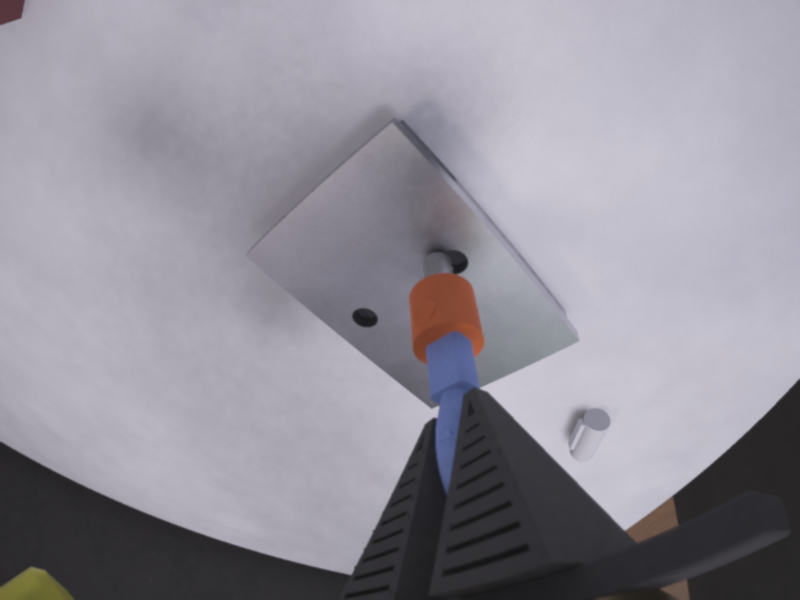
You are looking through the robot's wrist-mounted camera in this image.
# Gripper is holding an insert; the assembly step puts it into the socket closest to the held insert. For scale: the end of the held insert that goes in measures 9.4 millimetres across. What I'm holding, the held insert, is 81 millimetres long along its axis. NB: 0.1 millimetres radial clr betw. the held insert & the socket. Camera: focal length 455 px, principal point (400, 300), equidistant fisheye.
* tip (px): (436, 262)
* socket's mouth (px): (453, 262)
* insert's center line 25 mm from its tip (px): (445, 319)
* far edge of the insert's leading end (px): (435, 273)
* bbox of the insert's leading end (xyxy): [423, 252, 450, 272]
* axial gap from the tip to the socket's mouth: 0.0018 m
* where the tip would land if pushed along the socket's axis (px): (437, 259)
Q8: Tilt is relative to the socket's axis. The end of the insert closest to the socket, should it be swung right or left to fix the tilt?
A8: It should be swung right.
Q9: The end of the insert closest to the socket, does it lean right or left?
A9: It leans left.
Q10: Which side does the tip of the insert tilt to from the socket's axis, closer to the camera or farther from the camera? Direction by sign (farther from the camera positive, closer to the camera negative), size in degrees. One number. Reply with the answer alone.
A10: -5
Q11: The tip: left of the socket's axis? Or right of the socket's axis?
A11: left
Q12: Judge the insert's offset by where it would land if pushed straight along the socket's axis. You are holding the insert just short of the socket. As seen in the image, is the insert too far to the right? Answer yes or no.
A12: No
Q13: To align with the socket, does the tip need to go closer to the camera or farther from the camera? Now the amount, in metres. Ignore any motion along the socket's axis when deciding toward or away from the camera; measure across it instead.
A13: 0.0004 m farther
